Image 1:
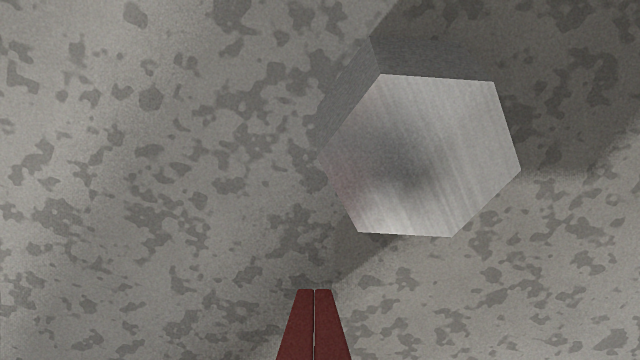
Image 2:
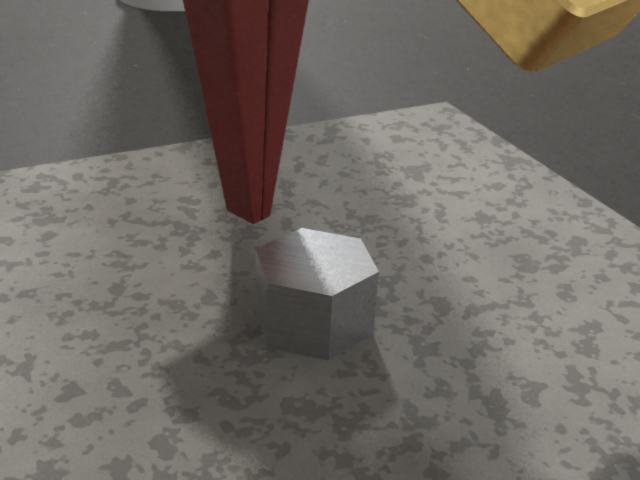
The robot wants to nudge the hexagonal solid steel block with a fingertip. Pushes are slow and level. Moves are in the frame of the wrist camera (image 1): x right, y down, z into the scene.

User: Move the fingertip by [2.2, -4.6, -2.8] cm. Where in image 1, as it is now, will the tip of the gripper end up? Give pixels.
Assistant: [397, 157]

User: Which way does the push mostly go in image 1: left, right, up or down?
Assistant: up

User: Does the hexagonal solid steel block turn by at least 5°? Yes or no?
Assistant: No
